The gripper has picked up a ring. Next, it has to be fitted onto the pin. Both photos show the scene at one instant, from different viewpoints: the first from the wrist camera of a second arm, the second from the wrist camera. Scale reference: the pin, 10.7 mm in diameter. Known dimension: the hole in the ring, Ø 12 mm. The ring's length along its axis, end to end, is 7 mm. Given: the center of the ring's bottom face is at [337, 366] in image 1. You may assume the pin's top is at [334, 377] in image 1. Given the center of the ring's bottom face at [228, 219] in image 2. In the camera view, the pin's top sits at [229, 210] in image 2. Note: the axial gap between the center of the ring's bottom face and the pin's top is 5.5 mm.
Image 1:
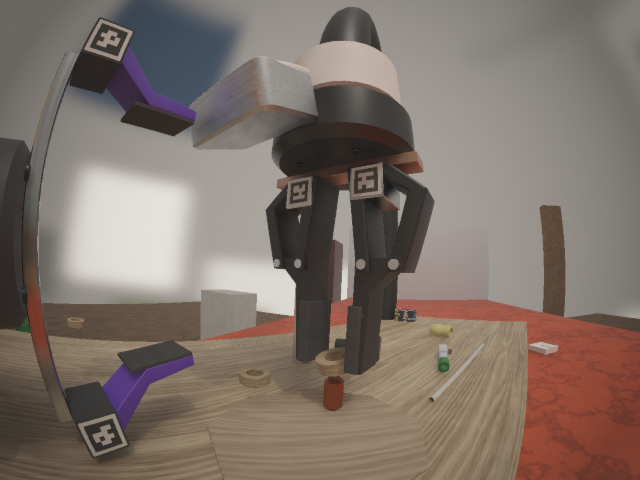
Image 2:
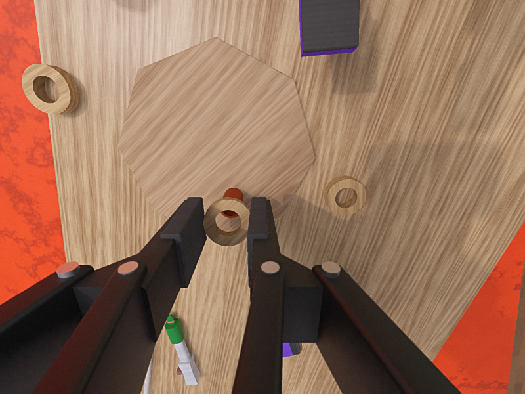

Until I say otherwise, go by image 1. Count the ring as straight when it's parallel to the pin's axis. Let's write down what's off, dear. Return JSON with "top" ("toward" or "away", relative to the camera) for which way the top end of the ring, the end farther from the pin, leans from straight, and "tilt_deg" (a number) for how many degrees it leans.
{"top": "toward", "tilt_deg": 8}
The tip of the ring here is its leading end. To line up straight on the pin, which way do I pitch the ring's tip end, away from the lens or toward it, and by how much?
Toward the lens, 8°
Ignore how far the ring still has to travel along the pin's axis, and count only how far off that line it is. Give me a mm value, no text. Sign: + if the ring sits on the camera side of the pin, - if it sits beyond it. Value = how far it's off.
-1.9
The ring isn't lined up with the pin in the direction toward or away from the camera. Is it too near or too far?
Too far
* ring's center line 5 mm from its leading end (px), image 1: [335, 358]
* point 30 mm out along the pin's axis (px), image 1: [337, 323]
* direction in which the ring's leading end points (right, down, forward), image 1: [0.17, 0.99, -0.02]
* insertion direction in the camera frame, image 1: [-0.05, 0.99, -0.14]
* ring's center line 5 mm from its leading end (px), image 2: [228, 222]
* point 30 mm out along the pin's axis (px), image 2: [220, 243]
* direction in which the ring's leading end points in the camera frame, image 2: [-0.11, -0.16, 0.98]
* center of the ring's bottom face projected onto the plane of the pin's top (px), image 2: [229, 214]
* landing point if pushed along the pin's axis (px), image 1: [336, 375]
